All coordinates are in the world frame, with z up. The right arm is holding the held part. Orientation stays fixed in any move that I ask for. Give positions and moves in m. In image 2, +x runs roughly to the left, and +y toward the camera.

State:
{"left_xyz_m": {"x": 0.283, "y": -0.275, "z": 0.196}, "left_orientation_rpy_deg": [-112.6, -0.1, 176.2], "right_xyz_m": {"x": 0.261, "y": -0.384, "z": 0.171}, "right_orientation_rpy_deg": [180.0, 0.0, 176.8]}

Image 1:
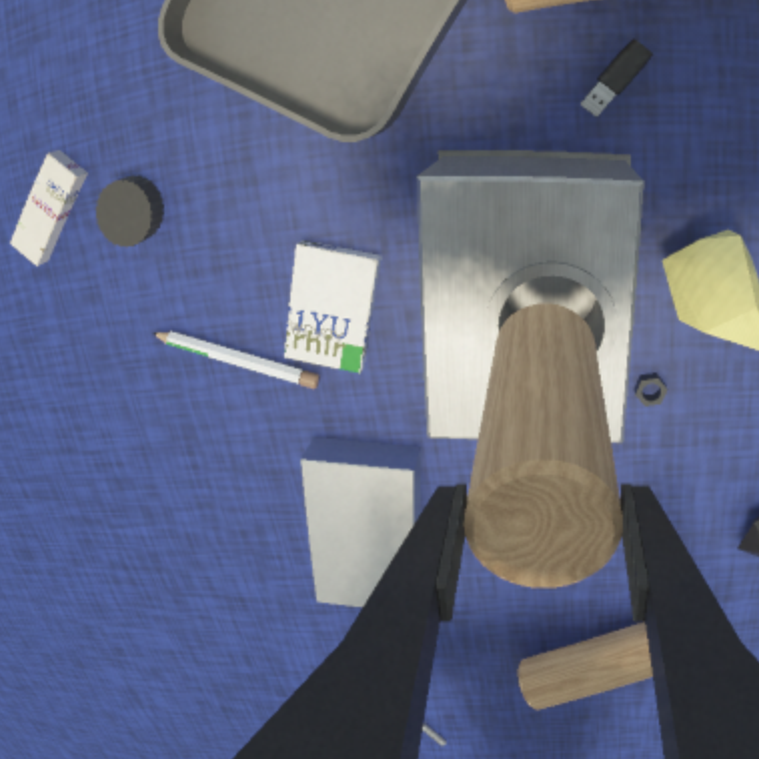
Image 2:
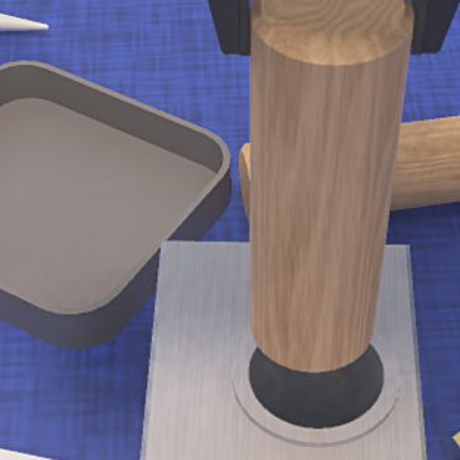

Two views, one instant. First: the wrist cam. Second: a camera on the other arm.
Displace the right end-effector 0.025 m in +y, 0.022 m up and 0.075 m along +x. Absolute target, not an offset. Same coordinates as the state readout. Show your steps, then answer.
Now at {"x": 0.261, "y": -0.384, "z": 0.171}
Move by {"x": 0.075, "y": 0.025, "z": 0.022}
x: 0.261 + 0.075 = 0.336
y: -0.384 + 0.025 = -0.359
z: 0.171 + 0.022 = 0.193
Final answer: {"x": 0.336, "y": -0.359, "z": 0.193}
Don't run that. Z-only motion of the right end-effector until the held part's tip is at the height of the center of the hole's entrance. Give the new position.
{"x": 0.261, "y": -0.384, "z": 0.152}
